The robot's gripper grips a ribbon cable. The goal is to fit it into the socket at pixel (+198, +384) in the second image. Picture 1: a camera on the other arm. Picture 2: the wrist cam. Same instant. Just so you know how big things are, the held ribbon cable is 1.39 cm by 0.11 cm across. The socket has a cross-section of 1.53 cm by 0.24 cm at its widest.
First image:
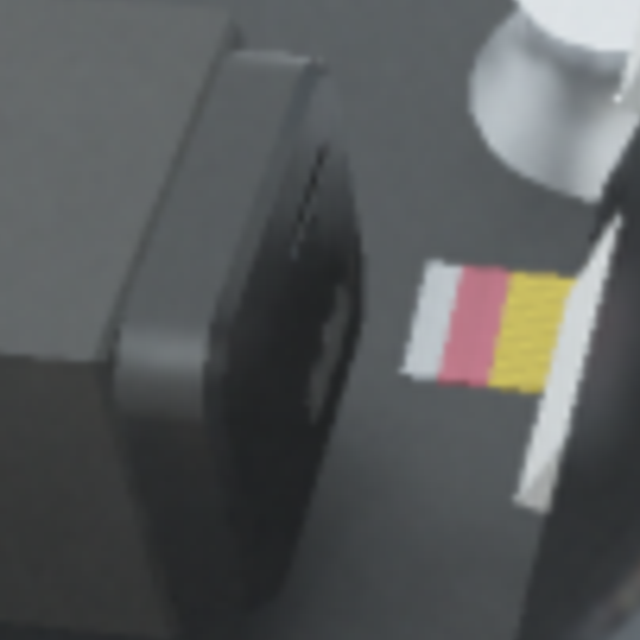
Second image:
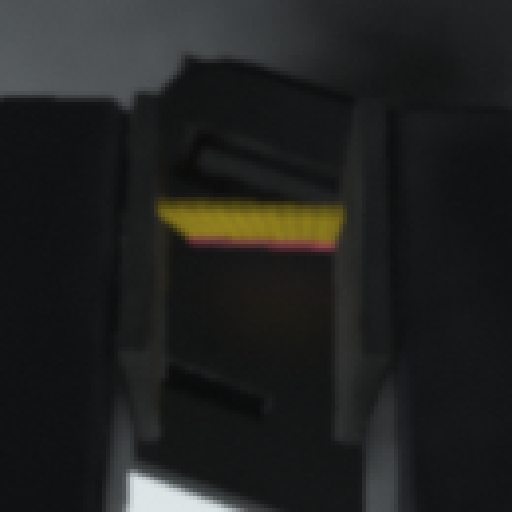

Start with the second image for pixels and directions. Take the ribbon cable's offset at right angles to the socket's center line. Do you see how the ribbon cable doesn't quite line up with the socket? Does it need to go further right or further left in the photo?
It needs to go further left.
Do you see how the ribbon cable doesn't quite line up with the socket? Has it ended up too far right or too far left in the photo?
It's ended up too far right.
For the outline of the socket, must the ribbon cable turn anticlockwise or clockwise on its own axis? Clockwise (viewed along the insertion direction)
clockwise
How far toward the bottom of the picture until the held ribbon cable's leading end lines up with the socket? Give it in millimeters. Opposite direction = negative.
14.3
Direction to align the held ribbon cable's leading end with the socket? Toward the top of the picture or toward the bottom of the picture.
down
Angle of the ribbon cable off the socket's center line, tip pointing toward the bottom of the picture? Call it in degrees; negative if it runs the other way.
-3
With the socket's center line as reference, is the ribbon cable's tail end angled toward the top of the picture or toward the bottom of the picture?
down
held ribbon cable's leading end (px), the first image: (416, 319)
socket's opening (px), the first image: (308, 199)
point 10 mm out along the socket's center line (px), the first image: (396, 207)
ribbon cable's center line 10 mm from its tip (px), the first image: (501, 329)
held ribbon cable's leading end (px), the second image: (264, 241)
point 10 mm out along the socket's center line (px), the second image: (188, 384)
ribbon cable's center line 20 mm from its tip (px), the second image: (256, 227)
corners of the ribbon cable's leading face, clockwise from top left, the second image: (195, 233), (332, 239), (332, 250), (195, 244)
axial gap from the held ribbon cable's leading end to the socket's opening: 11.3 mm
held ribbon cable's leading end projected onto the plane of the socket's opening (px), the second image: (270, 253)
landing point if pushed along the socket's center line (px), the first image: (320, 310)
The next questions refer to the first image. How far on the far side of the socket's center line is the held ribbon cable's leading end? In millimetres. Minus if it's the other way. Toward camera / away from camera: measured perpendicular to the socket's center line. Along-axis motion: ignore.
10.6
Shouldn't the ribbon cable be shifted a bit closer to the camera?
Yes
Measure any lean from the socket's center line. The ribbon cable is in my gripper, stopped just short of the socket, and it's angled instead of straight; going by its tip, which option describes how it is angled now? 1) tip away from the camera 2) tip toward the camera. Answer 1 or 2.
1
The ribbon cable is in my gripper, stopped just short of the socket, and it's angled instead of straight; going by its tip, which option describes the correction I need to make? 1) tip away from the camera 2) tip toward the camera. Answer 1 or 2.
2
